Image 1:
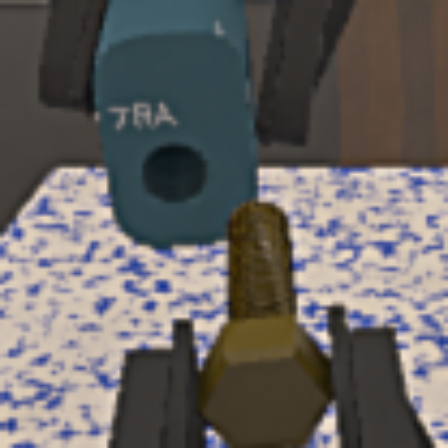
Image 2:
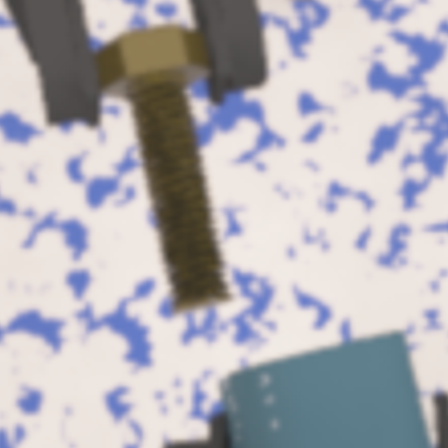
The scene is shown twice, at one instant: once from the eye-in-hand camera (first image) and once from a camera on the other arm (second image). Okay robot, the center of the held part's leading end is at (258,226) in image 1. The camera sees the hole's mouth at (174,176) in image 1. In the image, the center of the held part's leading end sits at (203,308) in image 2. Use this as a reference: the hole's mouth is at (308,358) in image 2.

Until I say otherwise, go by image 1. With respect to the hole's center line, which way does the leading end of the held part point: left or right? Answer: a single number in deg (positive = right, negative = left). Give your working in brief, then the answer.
Leading end at (258,226)
30 mm back along its center line: (264,385)
If it were straight, that would be at (262,390)
The difference has a component of 2.4 px right
At about 9.87 px/mm, that's 2.4 / 9.87 = 0.2 mm
Its rear end leans asin(0.2 / 30) = 0° that way
Final answer: 0
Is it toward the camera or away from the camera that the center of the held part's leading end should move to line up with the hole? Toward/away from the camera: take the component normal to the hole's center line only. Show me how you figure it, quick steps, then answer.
Image 1: leading end at (258,226), hole at (174,176)
Image 2: leading end at (203,308), hole at (308,358)
Let g be the gap along the axis, d the offset away from image 1's camera, and s the offset to the right in image 1
s ≈ 10.6 mm
In image 1 it looks 5.3 mm out along the axis: 0.51 g + 0.86 d - 0.05 s = 5.3
In image 2 it looks 8.4 mm out along the axis: 1.0 g - 0.04 d = 8.4
Solving: g = 8.5 mm, d = 1.8 mm
Final answer: Toward
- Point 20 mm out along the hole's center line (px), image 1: (166,268)
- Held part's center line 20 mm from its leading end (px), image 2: (168,142)
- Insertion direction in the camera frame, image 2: [0.24, 0.93, -0.28]
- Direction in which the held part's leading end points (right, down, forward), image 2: [0.24, 0.93, -0.26]
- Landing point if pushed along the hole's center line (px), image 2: (218,381)
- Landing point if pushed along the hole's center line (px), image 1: (257,189)
